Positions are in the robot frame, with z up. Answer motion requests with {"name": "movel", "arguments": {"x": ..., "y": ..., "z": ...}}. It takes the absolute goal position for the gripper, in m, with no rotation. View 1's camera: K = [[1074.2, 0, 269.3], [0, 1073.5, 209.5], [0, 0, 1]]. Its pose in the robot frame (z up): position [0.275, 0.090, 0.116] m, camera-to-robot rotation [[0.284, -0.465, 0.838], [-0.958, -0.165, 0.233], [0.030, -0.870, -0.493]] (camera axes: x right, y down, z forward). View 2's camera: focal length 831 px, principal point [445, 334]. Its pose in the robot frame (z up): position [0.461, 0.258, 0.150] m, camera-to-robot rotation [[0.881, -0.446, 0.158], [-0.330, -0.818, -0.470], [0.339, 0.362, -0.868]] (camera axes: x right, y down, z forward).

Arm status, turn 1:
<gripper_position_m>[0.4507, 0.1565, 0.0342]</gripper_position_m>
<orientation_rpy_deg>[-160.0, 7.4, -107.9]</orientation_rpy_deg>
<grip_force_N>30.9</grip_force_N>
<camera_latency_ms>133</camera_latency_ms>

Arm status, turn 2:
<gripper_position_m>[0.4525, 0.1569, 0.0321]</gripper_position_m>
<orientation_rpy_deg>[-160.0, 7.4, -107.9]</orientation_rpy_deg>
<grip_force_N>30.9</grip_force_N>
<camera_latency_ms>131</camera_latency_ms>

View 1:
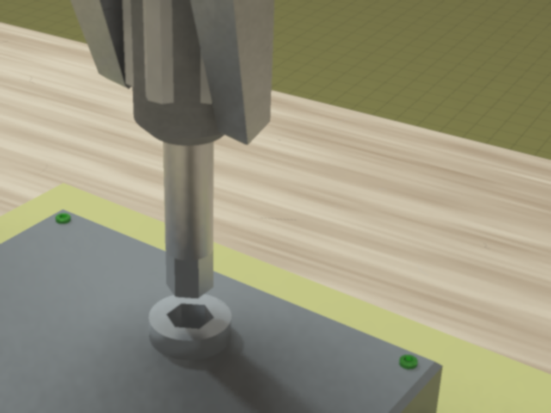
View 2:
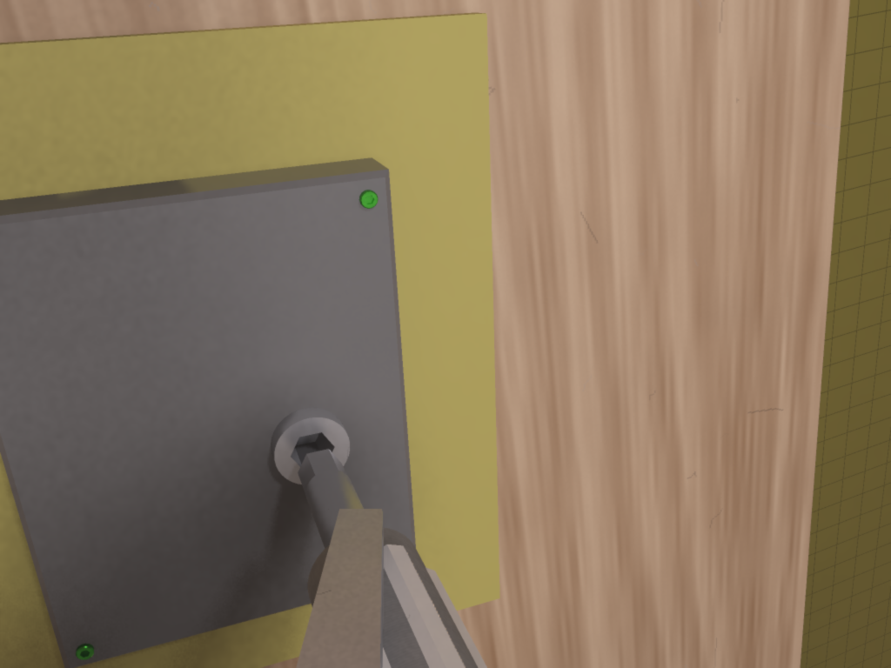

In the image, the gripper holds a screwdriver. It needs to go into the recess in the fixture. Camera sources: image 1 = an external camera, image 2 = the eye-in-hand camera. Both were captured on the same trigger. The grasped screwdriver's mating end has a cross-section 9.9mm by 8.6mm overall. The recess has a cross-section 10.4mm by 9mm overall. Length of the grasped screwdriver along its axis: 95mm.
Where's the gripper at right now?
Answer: [0.4525, 0.1569, 0.0321]
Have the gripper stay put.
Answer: {"name": "movel", "arguments": {"x": 0.4525, "y": 0.1569, "z": 0.0321}}
